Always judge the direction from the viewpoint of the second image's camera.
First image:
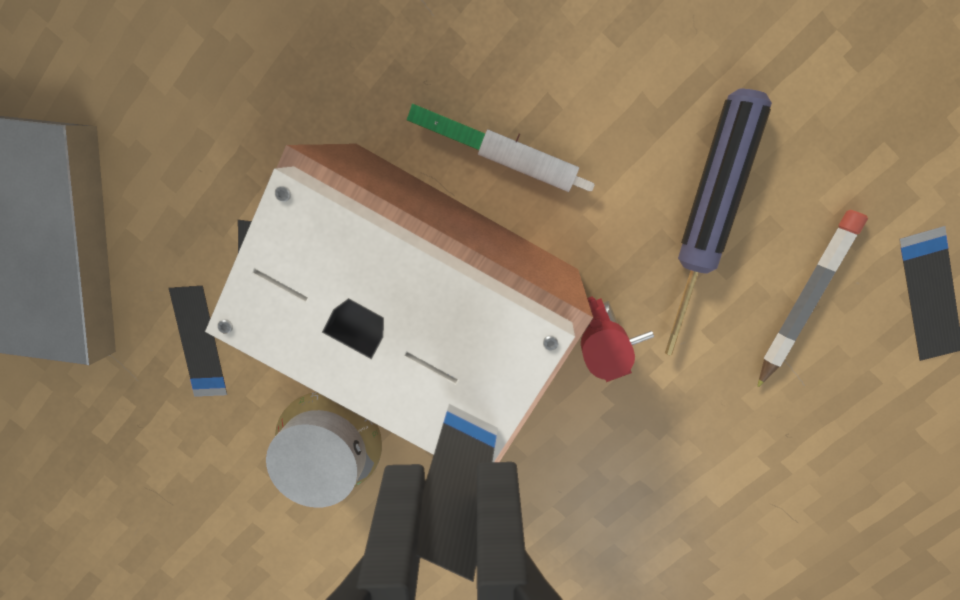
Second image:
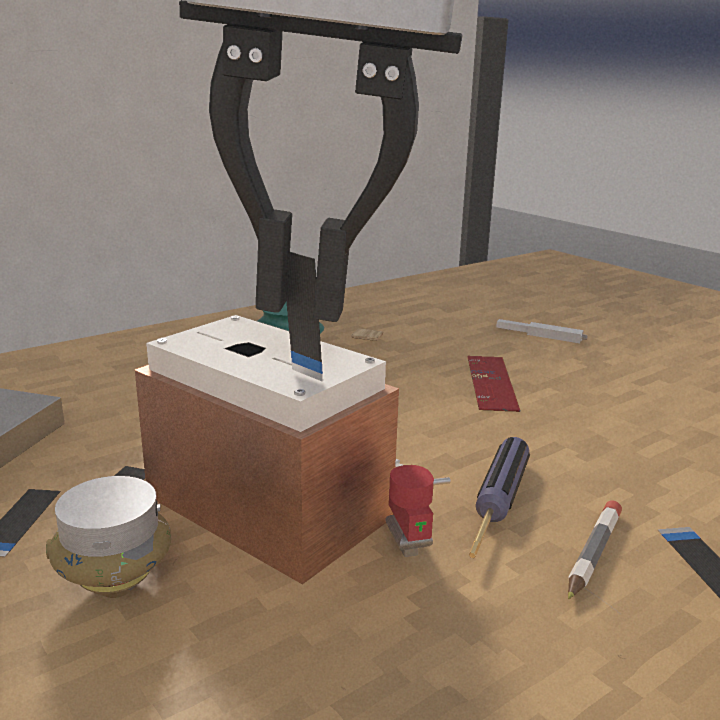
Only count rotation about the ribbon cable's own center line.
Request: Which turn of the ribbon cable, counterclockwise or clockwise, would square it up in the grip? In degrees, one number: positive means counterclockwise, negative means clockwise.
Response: 28
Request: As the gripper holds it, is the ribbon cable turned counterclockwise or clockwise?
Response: Clockwise
